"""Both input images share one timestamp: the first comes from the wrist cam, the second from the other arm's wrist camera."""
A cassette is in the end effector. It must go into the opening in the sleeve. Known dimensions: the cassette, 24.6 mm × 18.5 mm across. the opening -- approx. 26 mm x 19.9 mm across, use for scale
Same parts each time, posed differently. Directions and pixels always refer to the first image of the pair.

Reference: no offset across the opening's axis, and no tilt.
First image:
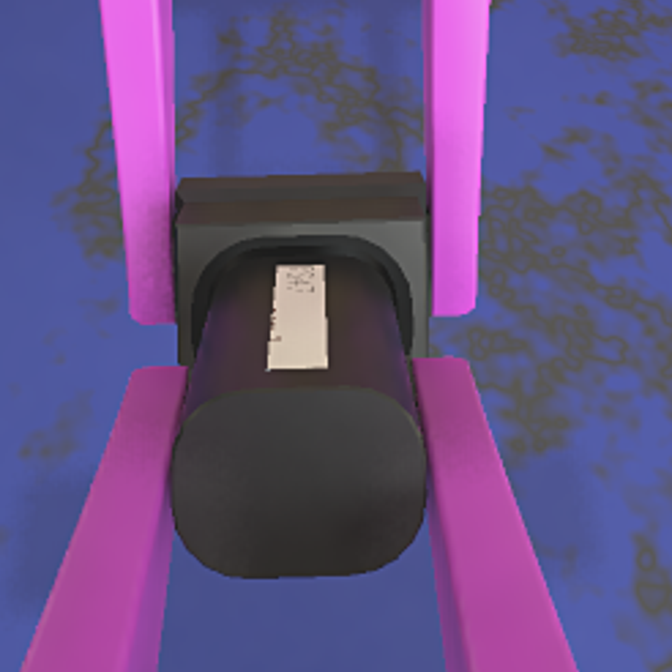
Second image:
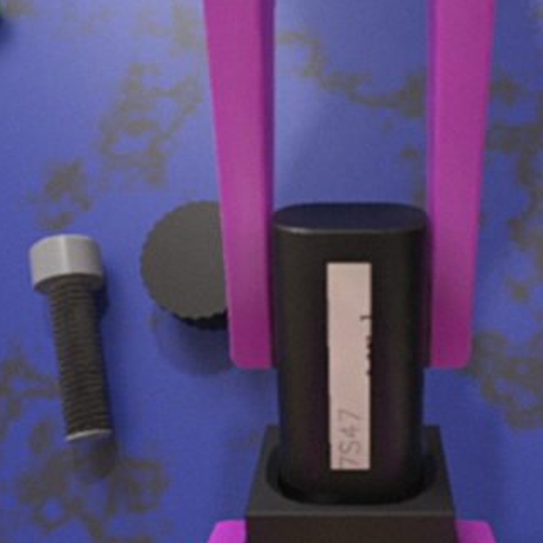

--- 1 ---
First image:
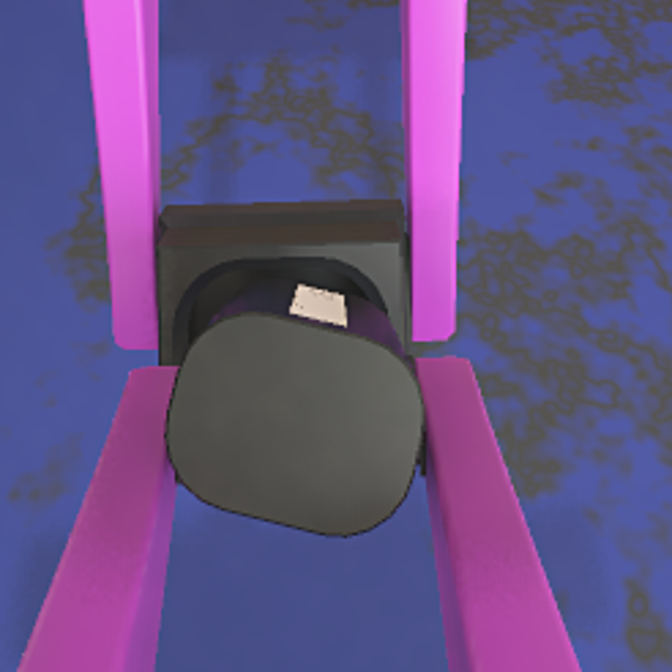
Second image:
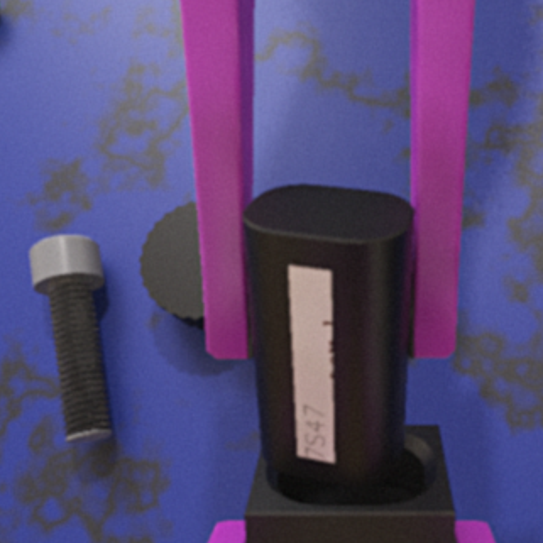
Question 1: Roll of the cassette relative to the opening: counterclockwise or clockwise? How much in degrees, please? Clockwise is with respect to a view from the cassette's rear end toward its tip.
15 degrees clockwise
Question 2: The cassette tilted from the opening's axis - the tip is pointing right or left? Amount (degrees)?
1 degree right
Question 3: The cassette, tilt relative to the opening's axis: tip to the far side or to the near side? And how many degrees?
10 degrees to the far side
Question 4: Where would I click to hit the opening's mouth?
(281, 344)

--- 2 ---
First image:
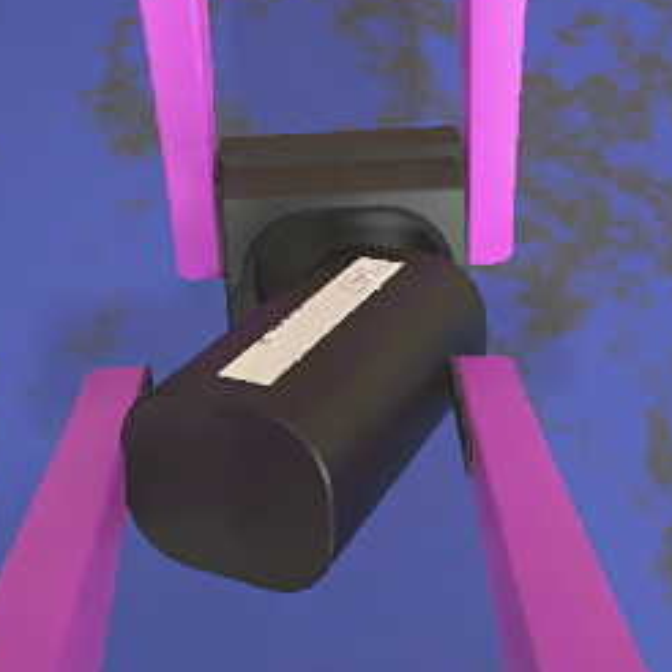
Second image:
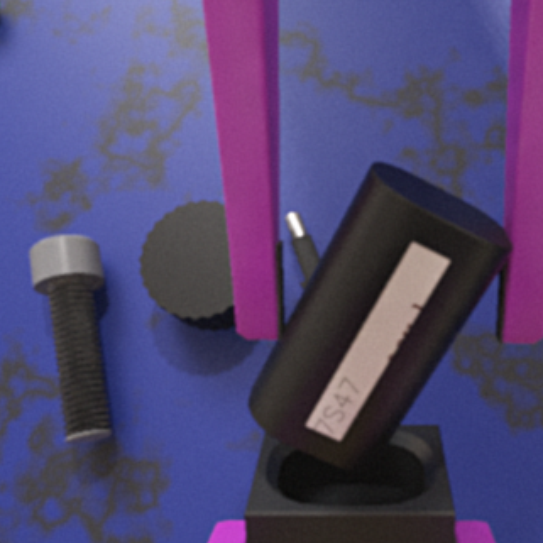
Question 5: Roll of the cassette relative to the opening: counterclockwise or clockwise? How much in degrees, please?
0 degrees
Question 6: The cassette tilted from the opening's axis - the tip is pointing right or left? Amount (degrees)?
27 degrees right
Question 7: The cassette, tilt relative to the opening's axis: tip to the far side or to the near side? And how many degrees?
6 degrees to the far side
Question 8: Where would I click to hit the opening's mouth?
(348, 288)

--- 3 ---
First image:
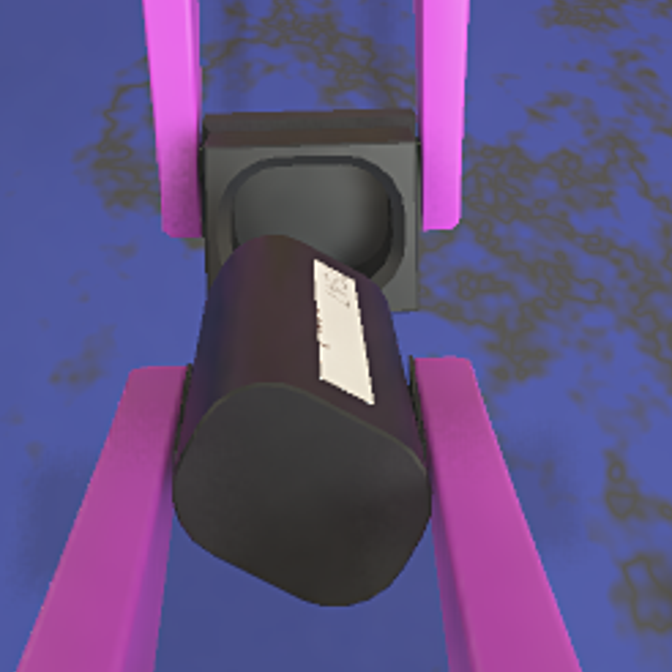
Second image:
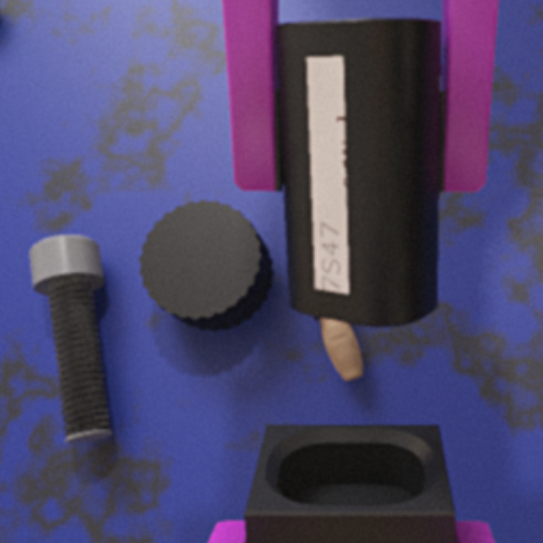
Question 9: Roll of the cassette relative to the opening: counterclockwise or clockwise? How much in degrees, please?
31 degrees clockwise
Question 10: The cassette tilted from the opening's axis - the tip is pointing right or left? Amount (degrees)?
1 degree left
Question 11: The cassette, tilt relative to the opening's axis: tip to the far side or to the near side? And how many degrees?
2 degrees to the near side
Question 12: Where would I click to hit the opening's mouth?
(311, 230)

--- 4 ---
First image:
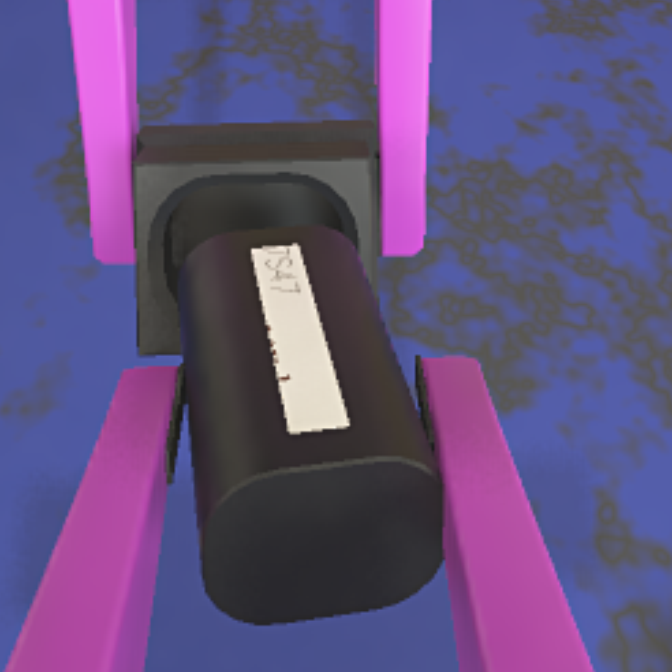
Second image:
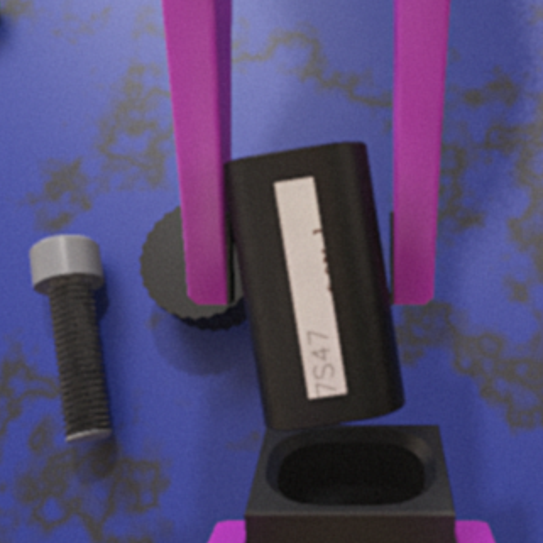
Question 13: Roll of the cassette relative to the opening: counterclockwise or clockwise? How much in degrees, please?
0 degrees
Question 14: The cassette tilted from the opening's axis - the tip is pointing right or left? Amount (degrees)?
11 degrees left
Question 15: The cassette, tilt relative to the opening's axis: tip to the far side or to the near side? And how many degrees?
14 degrees to the near side
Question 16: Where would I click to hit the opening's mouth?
(253, 257)
